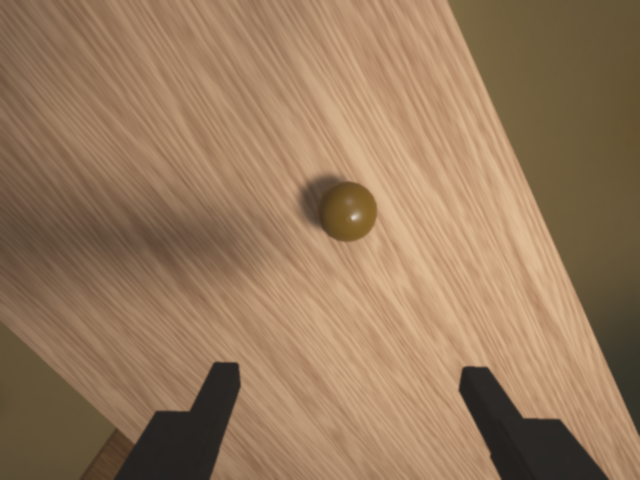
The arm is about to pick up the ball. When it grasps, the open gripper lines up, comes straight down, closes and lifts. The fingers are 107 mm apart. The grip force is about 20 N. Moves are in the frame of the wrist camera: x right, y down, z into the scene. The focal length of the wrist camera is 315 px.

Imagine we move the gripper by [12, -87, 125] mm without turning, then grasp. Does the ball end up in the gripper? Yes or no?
No
